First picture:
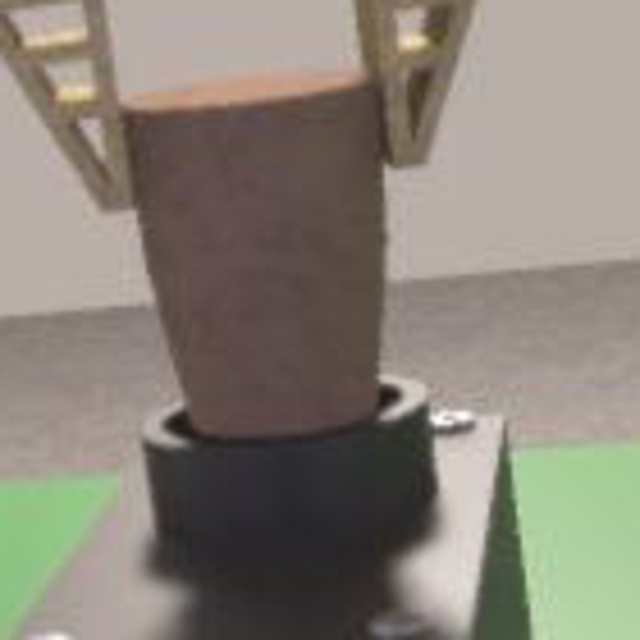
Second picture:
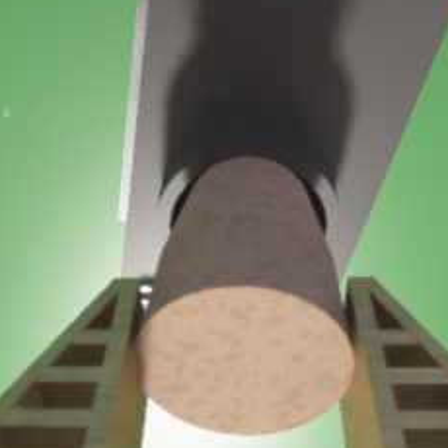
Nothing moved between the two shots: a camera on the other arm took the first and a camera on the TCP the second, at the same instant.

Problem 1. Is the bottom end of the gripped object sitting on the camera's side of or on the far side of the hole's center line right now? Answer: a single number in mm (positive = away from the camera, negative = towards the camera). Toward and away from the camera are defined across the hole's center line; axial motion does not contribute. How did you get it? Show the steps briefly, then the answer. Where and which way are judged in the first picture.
The first picture: leading end at [284, 413], hole at [282, 409]
The second picture: leading end at [248, 211], hole at [247, 230]
Let g be the gap along the axis, d the offset away from the first picture's camera, and s the offset to the right in the first picture
s ≈ 0.1 mm
In the first picture it looks -0.4 mm out along the axis: 0.98 g + 0.22 d = -0.4
In the second picture it looks -2.8 mm out along the axis: 0.59 g + 0.81 d - 0.05 s = -2.8
Solving: g = 0.4 mm, d = -3.8 mm
Answer: -3.8
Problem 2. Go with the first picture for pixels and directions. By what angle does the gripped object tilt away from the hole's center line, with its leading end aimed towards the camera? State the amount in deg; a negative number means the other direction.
-1
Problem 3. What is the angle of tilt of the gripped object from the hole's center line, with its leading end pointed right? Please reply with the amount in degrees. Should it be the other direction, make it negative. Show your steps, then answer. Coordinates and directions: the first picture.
Leading end at [284, 413]
30 mm back along its center line: [251, 118]
If it were straight, that would be at [242, 119]
The difference has a component of 8.9 px right
At about 10.16 px/mm, that's 8.9 / 10.16 = 0.9 mm
Its back end leans asin(0.9 / 30) = 2° that way, so its leading end points left
Answer: -2
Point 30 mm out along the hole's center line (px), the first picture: [240, 120]
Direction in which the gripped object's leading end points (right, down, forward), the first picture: [0.13, 0.98, 0.16]
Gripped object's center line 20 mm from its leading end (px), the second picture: [245, 296]
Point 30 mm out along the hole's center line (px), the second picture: [249, 371]
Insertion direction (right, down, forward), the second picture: [0.03, -0.69, 0.73]
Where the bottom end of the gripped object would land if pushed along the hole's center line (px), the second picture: [248, 210]
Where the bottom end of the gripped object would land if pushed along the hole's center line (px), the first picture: [284, 417]
